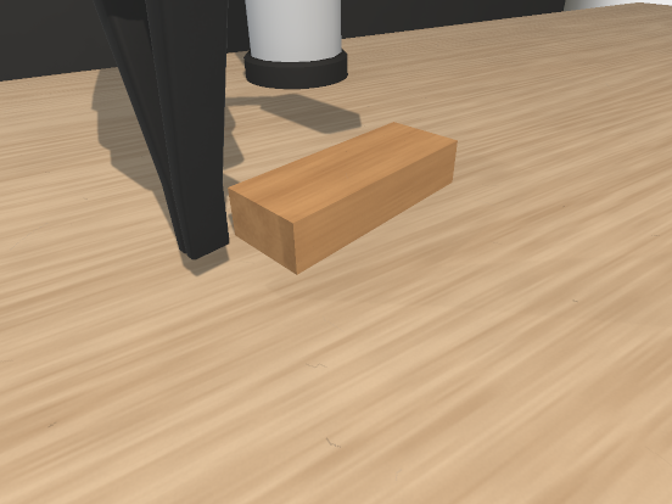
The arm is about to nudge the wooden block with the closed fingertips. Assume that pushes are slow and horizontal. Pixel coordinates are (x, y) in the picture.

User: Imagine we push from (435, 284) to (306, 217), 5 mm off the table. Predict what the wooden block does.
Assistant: It slides, and turns clockwise by about 25° (seen from above).
